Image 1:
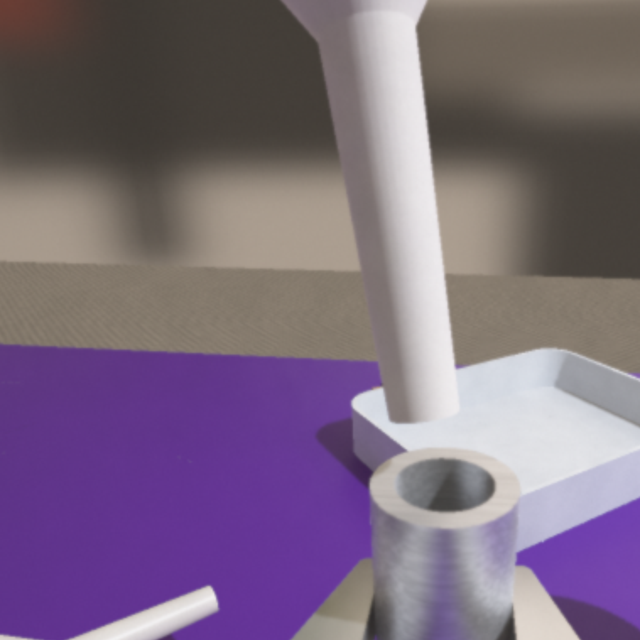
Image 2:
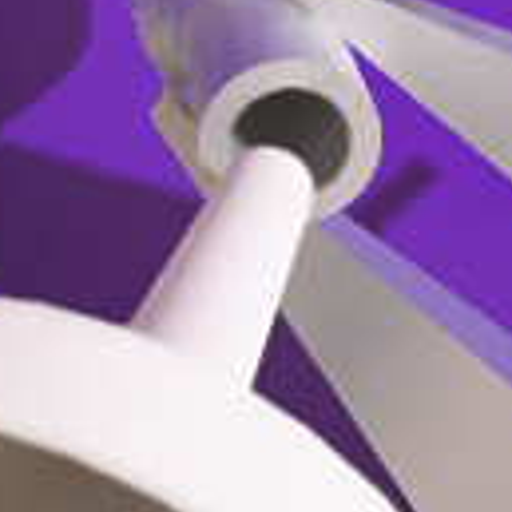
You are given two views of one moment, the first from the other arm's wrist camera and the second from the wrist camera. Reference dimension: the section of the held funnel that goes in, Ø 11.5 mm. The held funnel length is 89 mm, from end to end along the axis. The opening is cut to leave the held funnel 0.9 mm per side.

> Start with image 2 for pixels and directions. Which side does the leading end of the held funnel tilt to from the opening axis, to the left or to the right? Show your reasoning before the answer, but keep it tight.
Leading end at (267, 188)
50 mm back along its center line: (146, 446)
If it were straight, that would be at (339, 478)
The difference has a component of 178.9 px to the left
At about 13.54 px/mm, that's 178.9 / 13.54 = 13.2 mm
Its rear end leans asin(13.2 / 50) = 15° that way, so its leading end points to the right
Answer: Right
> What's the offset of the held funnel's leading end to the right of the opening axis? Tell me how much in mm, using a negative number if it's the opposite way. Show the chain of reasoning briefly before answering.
Leading end at (267, 188), opening at (289, 144)
Gap along the axis ≈ 9.1 mm
Pushed straight in, it lands at (259, 153)
Its miss has a component of 31.3 px to the left
Scale that way ≈ 9.31 px/mm
Offset = 31.3 / 9.31 = 3.4 mm
Answer: -3.4
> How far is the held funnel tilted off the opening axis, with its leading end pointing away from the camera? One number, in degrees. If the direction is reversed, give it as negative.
6
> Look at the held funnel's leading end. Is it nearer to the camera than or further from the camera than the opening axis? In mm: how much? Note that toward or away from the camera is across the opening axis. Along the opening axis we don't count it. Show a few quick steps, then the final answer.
Image 2: leading end at (267, 188), opening at (289, 144)
Image 1: leading end at (424, 414), opening at (444, 483)
Let g be the gap along the axis, d the offset away from image 2's camera, and s the offset to the right in image 2
s ≈ -3.4 mm
In image 2 it looks 3.8 mm out along the axis: 0.42 g + 0.91 d + 0.02 s = 3.8
In image 1 it looks 8.7 mm out along the axis: 0.85 g - 0.43 d - 0.31 s = 8.7
Solving: g = 9.0 mm, d = 0.1 mm
Answer: Further, 0.1 mm
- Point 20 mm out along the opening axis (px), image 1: (447, 339)
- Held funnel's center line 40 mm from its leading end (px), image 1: (374, 88)
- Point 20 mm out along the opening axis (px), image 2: (313, 226)
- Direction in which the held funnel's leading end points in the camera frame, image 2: [0.37, -0.36, 0.86]
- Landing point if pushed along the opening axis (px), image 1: (424, 475)
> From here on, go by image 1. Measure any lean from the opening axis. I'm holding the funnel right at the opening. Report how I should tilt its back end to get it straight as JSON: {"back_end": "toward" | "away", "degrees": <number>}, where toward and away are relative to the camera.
{"back_end": "toward", "degrees": 14}
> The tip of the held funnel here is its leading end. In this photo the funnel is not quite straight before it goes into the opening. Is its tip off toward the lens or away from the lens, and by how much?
Toward the lens, 14°
